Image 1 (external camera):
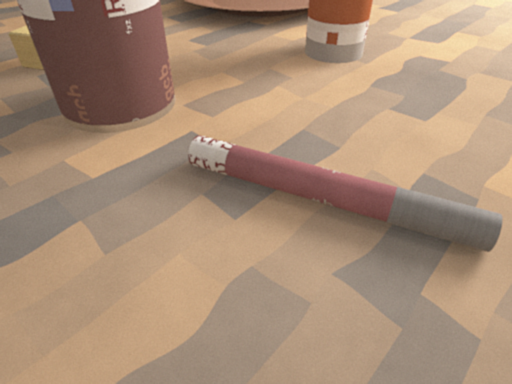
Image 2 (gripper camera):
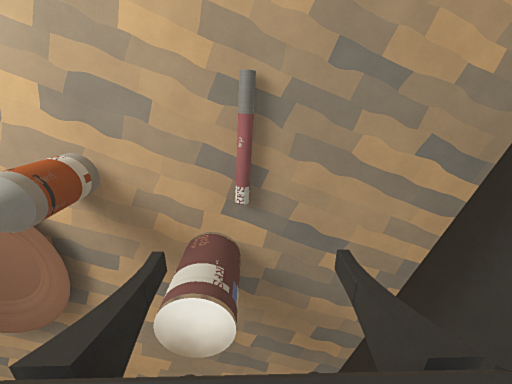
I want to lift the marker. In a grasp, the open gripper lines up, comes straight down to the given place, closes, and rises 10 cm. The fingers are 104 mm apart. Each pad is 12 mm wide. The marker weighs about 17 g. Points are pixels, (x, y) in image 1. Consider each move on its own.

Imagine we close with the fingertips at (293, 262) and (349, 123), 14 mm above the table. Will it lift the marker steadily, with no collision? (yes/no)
no

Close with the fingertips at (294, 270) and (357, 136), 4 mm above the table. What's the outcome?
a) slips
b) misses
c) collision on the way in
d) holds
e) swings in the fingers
d

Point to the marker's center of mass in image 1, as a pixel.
(326, 186)

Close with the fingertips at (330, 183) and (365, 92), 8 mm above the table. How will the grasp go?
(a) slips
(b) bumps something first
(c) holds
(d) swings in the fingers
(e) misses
b

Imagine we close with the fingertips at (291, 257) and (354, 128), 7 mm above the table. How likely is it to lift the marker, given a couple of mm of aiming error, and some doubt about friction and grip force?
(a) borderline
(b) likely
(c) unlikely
b

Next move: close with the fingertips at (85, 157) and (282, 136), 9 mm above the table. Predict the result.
A finger catches its edge, and pushes it aside.

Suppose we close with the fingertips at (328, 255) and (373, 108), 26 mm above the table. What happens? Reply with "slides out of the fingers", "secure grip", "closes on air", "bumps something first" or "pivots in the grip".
closes on air

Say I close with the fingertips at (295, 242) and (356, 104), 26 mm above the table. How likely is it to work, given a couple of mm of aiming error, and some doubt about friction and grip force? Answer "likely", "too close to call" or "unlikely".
unlikely

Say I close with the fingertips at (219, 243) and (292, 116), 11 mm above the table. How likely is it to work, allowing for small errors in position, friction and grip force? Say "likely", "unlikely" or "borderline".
borderline
